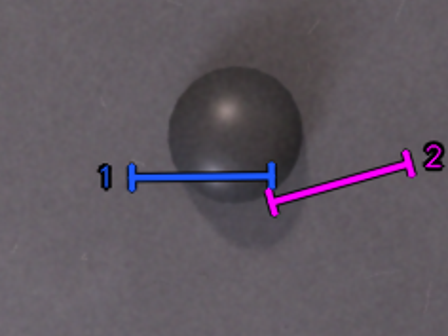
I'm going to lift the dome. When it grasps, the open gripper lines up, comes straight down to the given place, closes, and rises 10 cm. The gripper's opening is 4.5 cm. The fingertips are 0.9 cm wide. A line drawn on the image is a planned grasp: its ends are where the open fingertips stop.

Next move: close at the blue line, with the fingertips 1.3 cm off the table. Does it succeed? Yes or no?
No
